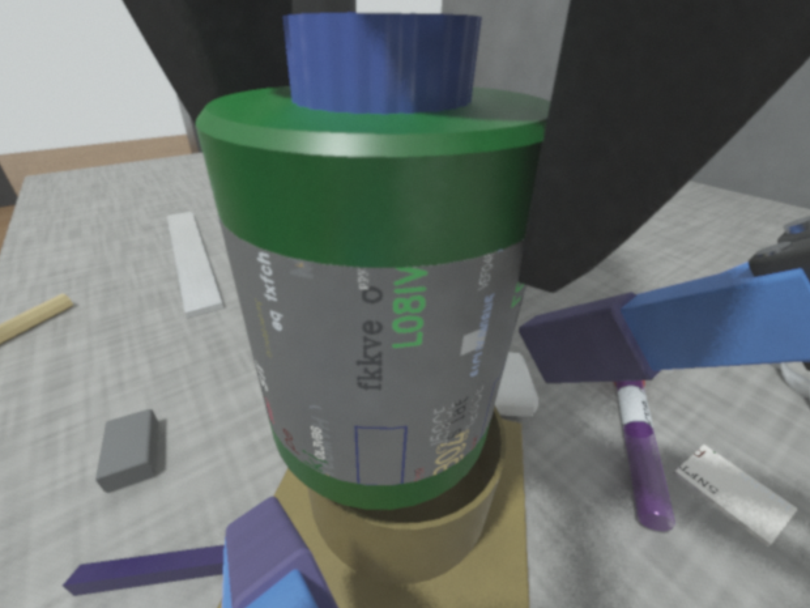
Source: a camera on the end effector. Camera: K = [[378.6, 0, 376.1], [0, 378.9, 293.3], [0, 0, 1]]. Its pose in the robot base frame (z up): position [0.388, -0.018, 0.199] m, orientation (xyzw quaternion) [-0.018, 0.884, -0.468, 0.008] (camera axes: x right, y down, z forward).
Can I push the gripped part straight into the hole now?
Not yet. Move the gripped part 7 mm to the right and 5 mm further from the camera. Then guide it straight in.

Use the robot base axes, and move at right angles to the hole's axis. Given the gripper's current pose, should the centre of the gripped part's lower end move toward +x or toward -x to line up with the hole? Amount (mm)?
-x, 7 mm

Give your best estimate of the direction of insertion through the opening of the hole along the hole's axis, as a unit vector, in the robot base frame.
[0.00, 0.00, -1.00]

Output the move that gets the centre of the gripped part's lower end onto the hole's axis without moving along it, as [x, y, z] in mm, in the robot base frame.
[-7.4, -4.8, 0.0]

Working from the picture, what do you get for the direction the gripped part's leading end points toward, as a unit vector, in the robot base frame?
[0.00, 0.00, -1.00]
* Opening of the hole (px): (401, 420)
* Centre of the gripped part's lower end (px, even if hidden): (379, 405)
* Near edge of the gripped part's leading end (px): (372, 505)
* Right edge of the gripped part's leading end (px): (477, 410)
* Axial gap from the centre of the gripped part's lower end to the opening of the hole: 13 mm
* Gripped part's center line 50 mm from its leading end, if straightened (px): (380, 263)
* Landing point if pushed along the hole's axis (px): (378, 432)
